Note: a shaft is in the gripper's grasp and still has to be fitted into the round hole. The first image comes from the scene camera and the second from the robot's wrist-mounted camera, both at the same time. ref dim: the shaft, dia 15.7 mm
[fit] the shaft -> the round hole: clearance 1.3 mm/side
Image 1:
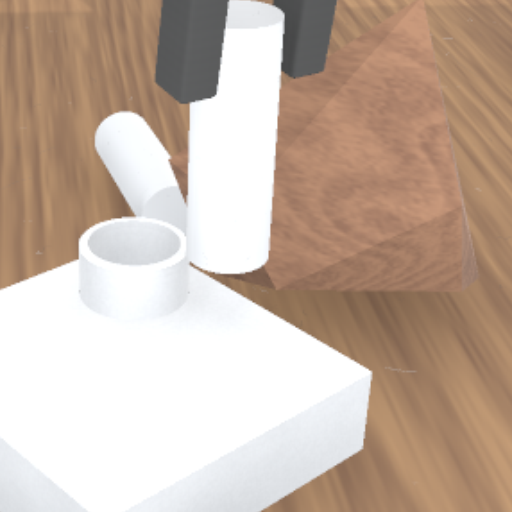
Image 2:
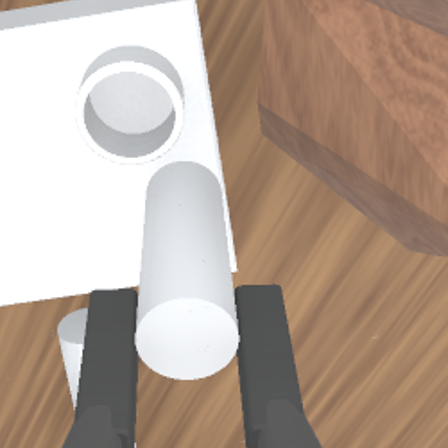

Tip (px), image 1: (227, 252)
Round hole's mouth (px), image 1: (134, 242)
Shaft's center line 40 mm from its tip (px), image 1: (236, 51)
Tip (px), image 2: (183, 195)
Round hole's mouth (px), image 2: (129, 115)
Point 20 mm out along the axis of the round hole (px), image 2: (123, 158)
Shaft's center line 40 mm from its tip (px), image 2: (186, 312)
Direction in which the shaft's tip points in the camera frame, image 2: [-0.03, -0.49, 0.87]
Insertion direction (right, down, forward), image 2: [-0.03, -0.49, 0.87]
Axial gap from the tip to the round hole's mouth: 2.7 mm
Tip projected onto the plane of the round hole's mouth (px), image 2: (183, 189)
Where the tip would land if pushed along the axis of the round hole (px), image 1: (226, 265)
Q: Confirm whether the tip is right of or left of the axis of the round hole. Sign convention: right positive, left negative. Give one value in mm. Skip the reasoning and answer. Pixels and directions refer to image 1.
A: 18.0
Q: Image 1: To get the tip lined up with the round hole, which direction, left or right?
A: Left
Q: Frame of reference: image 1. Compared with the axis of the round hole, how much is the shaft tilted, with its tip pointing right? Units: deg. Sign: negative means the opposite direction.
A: 0
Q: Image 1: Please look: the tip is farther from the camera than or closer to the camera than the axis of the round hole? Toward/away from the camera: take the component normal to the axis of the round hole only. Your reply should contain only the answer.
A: Closer
